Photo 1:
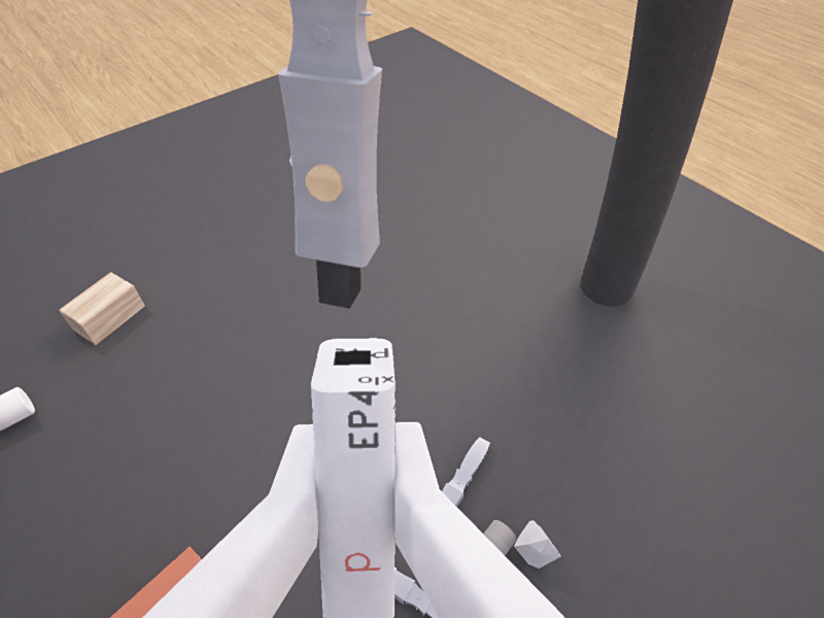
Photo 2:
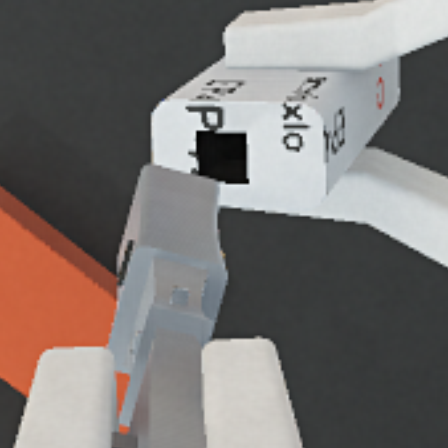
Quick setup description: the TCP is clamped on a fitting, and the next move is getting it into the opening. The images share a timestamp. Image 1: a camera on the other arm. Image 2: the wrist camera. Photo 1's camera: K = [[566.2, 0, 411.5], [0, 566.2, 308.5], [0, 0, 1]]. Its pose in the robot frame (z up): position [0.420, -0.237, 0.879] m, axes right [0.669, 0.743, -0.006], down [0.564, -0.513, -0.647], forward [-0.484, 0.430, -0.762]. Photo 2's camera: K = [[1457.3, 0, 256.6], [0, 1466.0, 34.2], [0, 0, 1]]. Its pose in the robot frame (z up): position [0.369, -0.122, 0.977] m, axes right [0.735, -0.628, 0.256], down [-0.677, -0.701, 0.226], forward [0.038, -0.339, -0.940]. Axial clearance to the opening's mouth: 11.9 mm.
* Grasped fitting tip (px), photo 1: (340, 297)
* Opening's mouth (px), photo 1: (352, 357)
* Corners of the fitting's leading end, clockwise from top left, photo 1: (330, 285), (360, 290), (350, 309), (319, 303)
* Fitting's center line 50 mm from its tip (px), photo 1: (329, 31)
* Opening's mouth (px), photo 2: (222, 157)
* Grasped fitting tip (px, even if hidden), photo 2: (169, 197)
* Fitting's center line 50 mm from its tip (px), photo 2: (165, 338)
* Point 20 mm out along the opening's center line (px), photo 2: (176, 200)
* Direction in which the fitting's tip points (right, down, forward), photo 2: [-0.05, -0.18, 0.98]
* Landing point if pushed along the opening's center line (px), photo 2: (197, 172)
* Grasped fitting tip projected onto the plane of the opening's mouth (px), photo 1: (342, 350)
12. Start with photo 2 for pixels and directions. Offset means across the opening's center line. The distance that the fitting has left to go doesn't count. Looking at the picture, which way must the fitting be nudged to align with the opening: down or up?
Up
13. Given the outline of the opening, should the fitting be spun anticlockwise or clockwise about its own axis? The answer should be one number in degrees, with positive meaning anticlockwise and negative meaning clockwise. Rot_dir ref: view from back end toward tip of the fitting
17
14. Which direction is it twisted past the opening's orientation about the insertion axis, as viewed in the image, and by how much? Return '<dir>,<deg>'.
clockwise,17
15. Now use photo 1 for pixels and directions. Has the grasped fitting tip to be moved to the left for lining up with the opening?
No
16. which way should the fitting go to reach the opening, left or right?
right
